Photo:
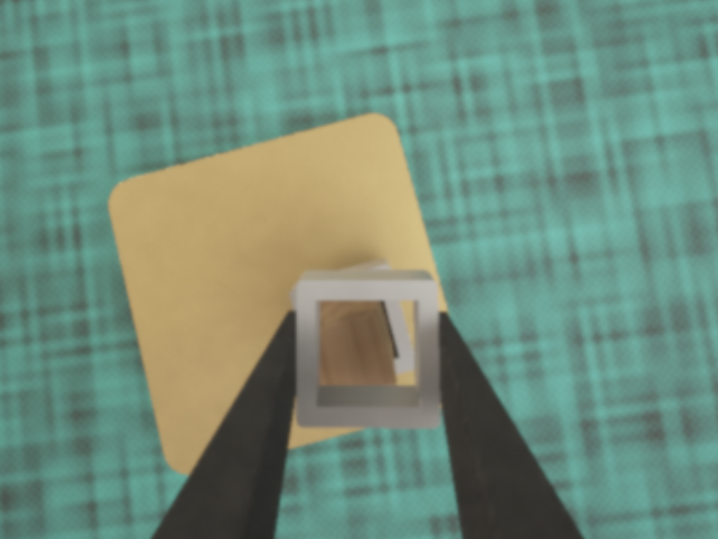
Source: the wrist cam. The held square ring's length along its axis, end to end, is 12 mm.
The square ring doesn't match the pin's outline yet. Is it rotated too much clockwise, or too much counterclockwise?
It's rotated too much clockwise.
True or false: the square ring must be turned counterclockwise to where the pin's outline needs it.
True
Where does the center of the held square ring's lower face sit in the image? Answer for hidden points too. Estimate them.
[366, 336]
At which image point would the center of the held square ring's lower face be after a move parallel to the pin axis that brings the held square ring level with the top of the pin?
[366, 326]
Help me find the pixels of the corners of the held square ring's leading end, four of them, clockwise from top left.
[302, 269], [430, 269], [433, 404], [301, 403]
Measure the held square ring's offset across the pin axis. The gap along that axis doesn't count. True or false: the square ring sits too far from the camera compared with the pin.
False
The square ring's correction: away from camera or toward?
Away from the camera.
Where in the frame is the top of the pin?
[350, 357]
